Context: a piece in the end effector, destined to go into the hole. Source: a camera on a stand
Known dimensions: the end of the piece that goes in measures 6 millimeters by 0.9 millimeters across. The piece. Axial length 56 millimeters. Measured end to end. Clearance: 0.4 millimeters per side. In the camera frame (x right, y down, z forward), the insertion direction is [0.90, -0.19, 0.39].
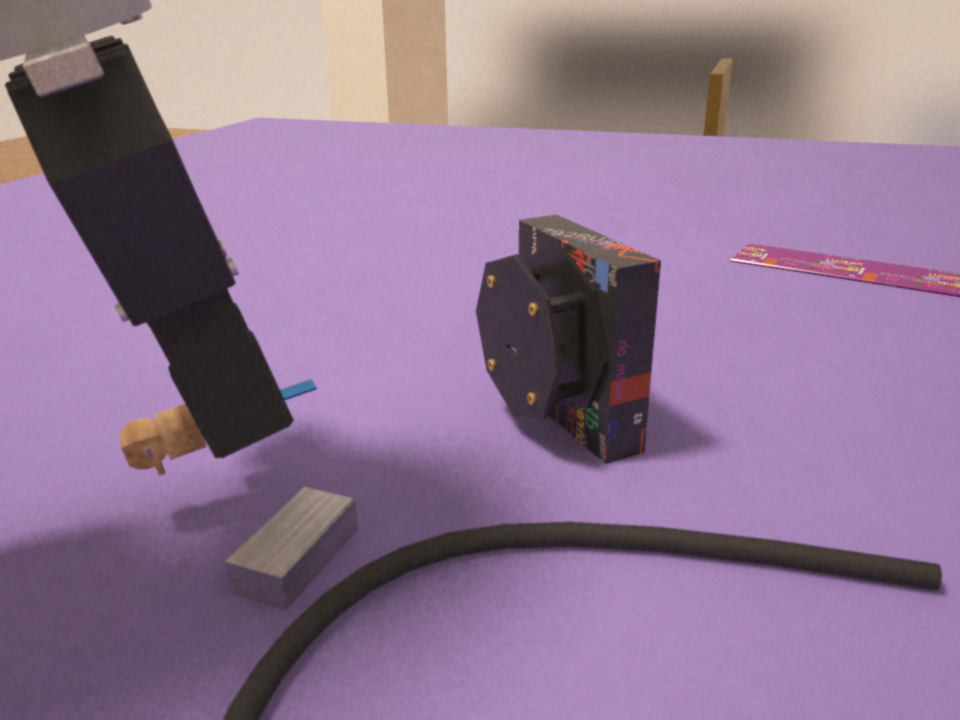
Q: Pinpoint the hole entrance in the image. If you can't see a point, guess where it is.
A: (511, 349)
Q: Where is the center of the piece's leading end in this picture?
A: (314, 383)
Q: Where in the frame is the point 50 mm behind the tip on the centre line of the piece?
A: (146, 442)
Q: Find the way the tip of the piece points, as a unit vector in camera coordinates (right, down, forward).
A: [0.89, -0.32, 0.32]
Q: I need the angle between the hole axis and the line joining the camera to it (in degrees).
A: 65°
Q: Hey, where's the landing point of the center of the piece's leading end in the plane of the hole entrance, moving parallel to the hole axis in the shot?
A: (509, 343)
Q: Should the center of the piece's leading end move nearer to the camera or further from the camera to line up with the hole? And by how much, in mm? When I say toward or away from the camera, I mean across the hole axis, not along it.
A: Nearer, 1 mm
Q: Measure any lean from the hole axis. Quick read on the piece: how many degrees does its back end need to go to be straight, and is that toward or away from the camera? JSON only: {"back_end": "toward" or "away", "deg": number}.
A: {"back_end": "toward", "deg": 4}
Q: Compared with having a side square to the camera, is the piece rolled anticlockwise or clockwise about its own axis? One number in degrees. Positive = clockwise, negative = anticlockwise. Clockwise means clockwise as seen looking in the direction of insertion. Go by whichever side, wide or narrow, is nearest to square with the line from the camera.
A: 29
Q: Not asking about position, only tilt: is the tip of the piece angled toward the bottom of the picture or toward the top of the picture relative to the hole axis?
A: Up
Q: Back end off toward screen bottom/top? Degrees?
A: Toward screen bottom, 7°
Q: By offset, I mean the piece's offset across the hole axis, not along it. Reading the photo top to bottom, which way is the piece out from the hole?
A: Toward the top
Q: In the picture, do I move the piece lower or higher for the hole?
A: Move it lower in the picture.
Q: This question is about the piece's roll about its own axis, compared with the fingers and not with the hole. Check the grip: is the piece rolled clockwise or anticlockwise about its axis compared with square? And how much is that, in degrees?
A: 0°
